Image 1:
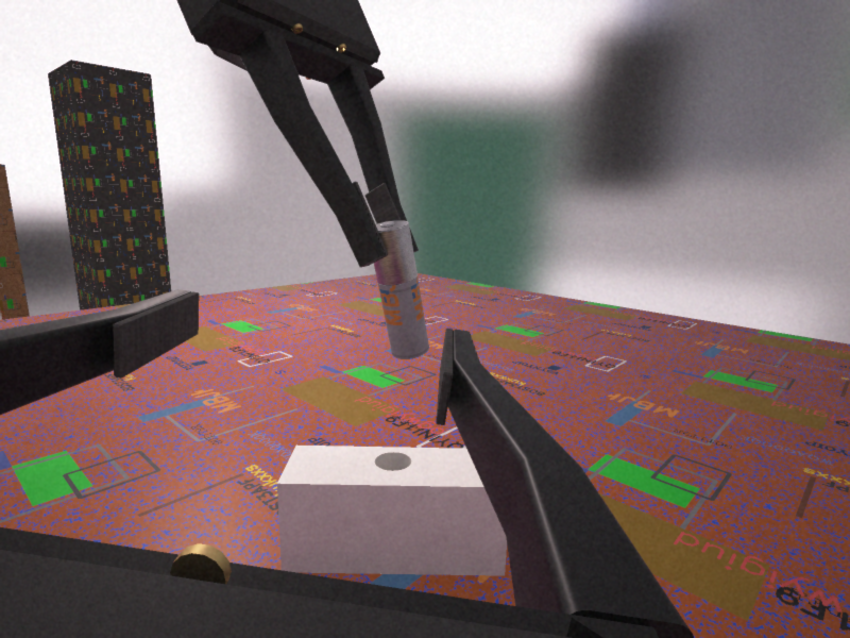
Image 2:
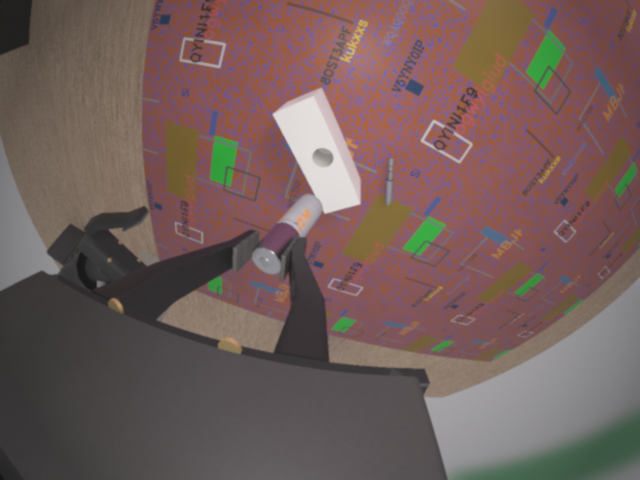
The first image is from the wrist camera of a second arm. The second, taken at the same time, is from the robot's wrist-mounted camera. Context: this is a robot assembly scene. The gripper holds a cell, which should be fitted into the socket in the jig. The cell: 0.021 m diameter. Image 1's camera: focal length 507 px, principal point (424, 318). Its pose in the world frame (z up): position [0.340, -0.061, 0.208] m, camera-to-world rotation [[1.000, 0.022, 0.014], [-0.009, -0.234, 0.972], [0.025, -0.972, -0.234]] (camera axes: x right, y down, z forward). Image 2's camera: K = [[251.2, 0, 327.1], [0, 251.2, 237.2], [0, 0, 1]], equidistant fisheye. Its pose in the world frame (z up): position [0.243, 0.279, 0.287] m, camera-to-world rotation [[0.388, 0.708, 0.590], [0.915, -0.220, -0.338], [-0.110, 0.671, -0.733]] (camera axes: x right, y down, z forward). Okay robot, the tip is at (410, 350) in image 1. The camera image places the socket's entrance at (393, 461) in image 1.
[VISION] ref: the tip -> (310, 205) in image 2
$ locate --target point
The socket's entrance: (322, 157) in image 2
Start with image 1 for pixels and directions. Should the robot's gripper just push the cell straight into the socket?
Not yet. Swing the cell's rear end 10° to the right and 10° away from the viewer, pivoting on its tip. Move the cell 9 mm to the left and 5 mm away from the viewer. Then guide it straight in.
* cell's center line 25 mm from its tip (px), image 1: (403, 308)
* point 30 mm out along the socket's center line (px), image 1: (393, 413)
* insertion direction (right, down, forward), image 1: [-0.03, 0.97, 0.23]
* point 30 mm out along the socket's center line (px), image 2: (318, 171)
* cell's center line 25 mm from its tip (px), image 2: (297, 222)
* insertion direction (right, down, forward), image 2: [0.11, -0.67, 0.73]
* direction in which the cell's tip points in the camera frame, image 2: [0.33, -0.56, 0.76]
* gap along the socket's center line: 70 mm
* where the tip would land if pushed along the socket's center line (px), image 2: (321, 166)
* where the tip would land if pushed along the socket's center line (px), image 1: (408, 465)
